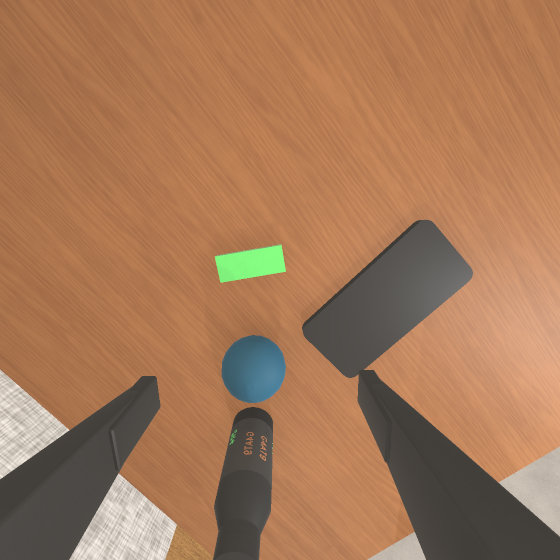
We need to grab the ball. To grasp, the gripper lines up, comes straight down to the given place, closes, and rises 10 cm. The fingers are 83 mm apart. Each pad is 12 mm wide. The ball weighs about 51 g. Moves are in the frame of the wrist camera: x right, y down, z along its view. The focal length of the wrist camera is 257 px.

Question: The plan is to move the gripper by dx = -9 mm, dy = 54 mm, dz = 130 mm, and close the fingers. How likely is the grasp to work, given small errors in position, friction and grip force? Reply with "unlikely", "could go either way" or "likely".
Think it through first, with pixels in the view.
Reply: Open fingertips: (216, 388) and (305, 386)
Their height above the table: 15 mm
Way in: clear.
The fingers overlap it by 29 mm from their tips.
They meet a corner or a slope.
That's too steep for friction to hold.
Answer: unlikely

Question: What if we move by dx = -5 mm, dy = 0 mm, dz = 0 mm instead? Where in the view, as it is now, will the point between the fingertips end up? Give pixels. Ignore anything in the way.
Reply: (246, 388)

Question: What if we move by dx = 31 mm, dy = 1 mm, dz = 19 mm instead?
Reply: (323, 374)

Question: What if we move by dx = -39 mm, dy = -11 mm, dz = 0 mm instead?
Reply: (164, 362)

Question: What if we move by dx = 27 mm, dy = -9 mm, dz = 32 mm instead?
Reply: (312, 347)

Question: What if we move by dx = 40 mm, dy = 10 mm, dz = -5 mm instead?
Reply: (358, 420)

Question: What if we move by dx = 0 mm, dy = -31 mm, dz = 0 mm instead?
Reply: (258, 314)

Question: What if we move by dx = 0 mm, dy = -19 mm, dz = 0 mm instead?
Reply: (258, 344)

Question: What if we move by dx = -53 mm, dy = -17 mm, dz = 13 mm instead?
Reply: (147, 340)
